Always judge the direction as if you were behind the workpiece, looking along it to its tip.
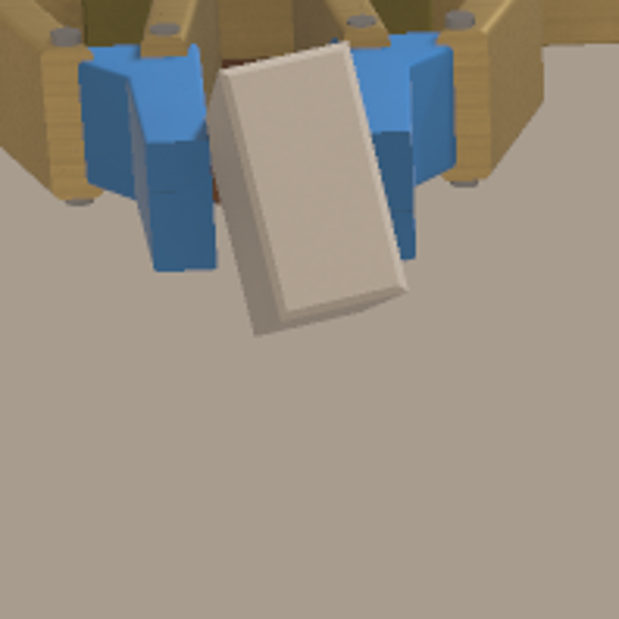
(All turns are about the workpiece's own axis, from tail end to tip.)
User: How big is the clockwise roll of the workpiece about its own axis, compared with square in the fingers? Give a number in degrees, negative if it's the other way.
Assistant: 10
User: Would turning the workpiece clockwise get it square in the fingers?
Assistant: No
